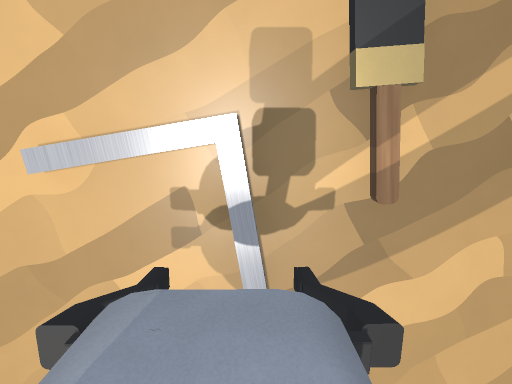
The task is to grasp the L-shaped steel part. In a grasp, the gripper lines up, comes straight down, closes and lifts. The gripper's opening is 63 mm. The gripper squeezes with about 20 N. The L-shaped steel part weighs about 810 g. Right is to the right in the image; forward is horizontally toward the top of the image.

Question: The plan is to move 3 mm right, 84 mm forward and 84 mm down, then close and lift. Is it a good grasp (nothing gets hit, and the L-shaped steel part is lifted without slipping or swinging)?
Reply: No.

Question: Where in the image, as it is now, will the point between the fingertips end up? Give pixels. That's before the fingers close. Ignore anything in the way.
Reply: [242, 117]

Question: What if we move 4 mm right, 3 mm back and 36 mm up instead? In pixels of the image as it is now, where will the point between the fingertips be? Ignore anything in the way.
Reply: [236, 330]

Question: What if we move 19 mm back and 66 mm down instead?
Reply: [238, 258]

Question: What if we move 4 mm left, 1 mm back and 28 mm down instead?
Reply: [228, 256]
